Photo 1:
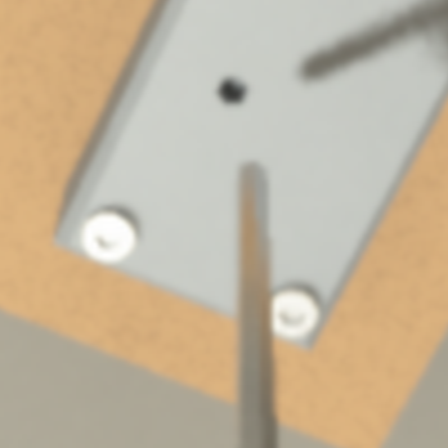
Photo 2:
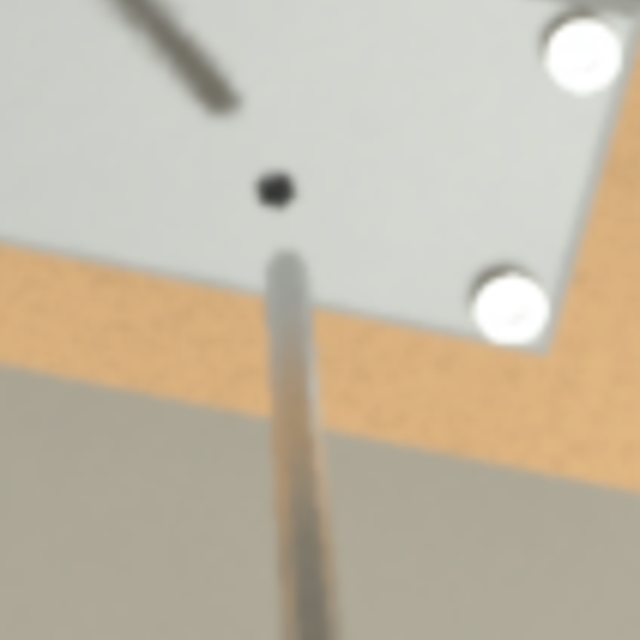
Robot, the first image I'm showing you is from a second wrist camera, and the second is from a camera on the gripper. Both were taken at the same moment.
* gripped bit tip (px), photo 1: (251, 174)
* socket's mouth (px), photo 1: (232, 91)
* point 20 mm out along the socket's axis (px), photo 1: (233, 159)
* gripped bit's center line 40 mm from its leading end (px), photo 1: (255, 374)
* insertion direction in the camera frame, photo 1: [0.00, -0.30, 0.95]
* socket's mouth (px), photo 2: (275, 189)
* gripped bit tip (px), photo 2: (286, 268)
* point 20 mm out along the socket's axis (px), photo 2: (278, 285)
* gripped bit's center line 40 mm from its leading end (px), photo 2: (304, 534)
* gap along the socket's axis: 21 mm
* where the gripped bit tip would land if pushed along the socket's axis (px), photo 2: (282, 167)
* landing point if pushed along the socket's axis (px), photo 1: (249, 99)
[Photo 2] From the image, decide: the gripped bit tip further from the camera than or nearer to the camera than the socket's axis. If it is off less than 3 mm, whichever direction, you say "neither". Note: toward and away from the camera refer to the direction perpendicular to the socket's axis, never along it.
neither
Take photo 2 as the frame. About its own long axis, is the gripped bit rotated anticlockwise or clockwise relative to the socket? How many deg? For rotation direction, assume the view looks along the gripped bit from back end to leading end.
Can't tell exactly from this view: somewhere between 17° clockwise and 19° anticlockwise. A closer look or another angle would help.
